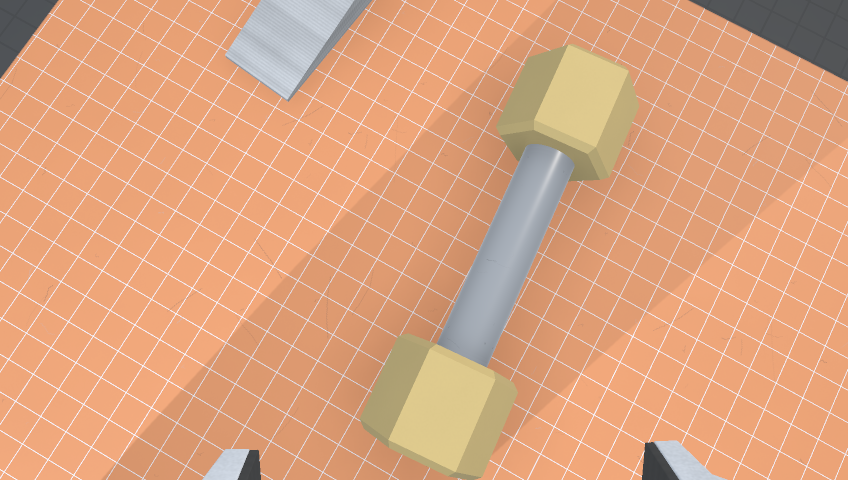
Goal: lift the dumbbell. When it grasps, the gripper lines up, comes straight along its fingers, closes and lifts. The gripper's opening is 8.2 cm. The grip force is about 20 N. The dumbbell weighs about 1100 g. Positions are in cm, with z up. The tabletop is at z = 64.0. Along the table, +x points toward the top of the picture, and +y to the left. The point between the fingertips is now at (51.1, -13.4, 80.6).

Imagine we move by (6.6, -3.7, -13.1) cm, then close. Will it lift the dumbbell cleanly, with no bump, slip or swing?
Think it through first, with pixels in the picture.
Open fingertips: (421, 260) and (611, 258)
Their height above the table: 3.4 cm
Way in: clear.
The fingers overlap it by 0.4 cm from their tips.
They meet a corner or a slope.
That's too steep for friction to hold.
Answer: No

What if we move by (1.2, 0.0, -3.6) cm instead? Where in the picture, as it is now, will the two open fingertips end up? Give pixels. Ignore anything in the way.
(291, 404) and (593, 399)

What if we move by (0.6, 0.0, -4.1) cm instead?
(294, 424) and (589, 419)

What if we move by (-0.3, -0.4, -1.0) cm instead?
(285, 479) and (644, 471)

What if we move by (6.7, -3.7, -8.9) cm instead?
(423, 239) and (645, 237)

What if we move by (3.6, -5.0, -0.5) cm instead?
(490, 305) and (836, 300)

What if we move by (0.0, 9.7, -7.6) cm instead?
(9, 433) and (264, 429)
